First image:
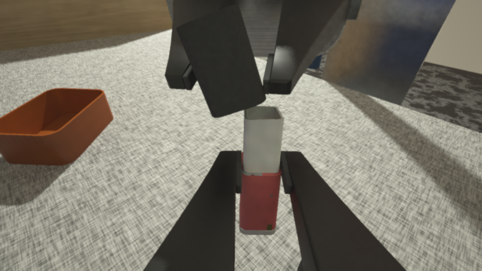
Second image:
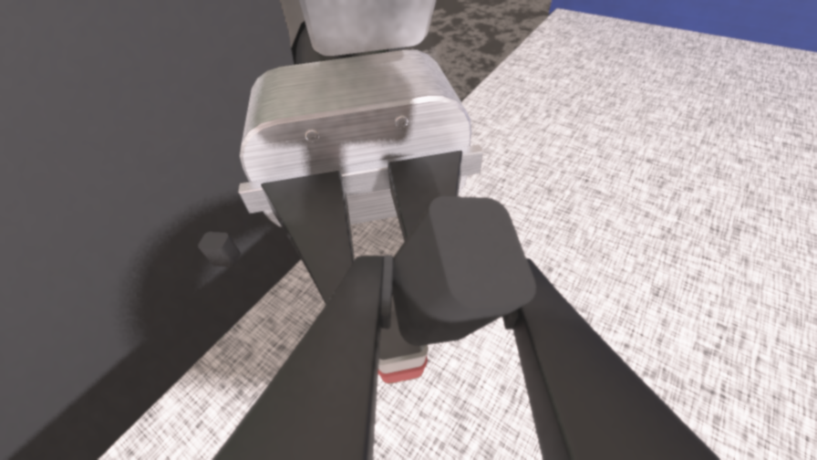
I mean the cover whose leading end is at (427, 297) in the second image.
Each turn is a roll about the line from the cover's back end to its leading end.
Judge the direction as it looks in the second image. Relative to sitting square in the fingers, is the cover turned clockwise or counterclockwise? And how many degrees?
Counterclockwise, 12 degrees
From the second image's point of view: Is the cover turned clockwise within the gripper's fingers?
No
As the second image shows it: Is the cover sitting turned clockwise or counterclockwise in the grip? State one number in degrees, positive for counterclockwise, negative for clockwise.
12
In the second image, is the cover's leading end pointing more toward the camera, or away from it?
Away
